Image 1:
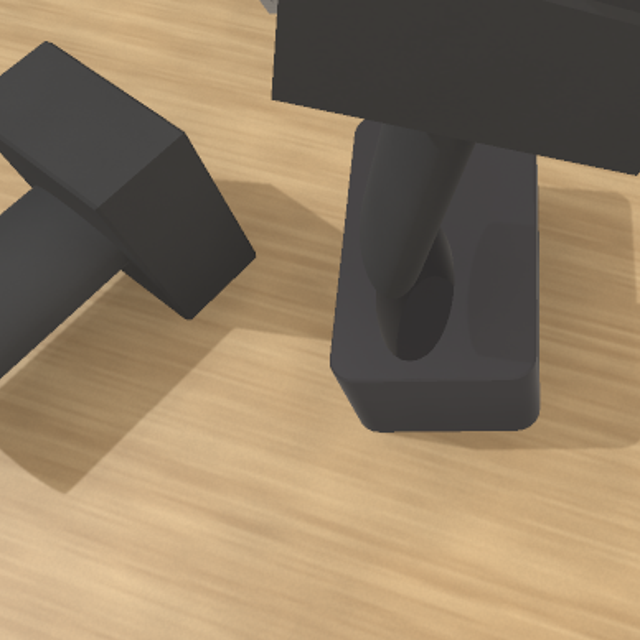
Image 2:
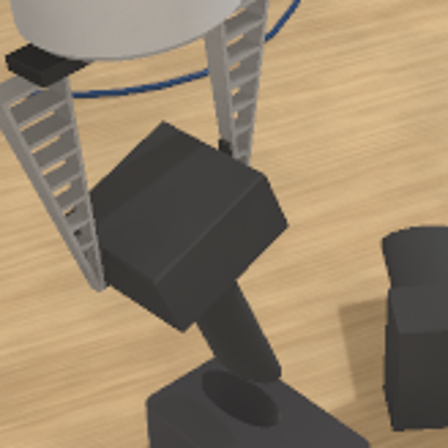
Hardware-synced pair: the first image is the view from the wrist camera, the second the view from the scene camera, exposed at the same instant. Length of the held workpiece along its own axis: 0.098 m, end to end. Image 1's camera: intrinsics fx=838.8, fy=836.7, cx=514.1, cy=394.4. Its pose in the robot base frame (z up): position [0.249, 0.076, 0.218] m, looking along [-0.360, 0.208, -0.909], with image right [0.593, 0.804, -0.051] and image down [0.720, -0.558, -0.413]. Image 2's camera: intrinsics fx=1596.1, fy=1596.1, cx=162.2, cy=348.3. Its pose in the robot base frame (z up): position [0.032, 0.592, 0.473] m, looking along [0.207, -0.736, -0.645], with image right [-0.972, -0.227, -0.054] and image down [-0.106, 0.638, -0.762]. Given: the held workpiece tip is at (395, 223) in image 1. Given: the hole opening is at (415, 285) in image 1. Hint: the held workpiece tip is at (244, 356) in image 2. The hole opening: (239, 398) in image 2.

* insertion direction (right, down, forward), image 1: [0.05, 0.41, 0.91]
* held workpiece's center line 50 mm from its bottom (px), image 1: (443, 78)
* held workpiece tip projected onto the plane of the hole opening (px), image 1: (411, 276)
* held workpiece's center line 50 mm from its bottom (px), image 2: (203, 280)
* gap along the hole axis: 23.3 mm

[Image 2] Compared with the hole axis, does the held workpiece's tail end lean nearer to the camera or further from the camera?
nearer

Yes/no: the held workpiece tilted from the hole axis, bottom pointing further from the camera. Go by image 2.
yes

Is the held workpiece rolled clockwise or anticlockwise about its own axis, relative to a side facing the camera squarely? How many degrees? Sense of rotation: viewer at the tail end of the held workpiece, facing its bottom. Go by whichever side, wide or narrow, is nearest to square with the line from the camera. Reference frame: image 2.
anticlockwise, 22°
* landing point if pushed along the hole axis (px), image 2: (246, 400)
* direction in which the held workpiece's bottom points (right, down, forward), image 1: [-0.30, 0.35, 0.89]

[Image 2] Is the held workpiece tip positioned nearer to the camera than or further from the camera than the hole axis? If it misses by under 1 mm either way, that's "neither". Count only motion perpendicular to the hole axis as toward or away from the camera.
nearer

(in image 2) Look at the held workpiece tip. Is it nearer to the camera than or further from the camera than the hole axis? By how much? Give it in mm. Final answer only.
nearer, 1.3 mm
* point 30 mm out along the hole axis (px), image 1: (393, 215)
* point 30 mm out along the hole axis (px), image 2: (238, 342)

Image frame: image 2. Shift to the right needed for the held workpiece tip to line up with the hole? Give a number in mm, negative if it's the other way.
-2.6

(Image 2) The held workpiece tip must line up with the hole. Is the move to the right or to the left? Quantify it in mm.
left, 2.6 mm

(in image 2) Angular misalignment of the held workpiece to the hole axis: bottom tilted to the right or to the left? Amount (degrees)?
right, 17°

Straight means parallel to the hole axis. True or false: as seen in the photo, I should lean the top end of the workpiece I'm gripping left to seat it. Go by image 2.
False

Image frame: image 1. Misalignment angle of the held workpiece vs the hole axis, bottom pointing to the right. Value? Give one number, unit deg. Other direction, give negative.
-19

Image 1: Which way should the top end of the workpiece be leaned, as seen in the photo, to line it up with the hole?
Left
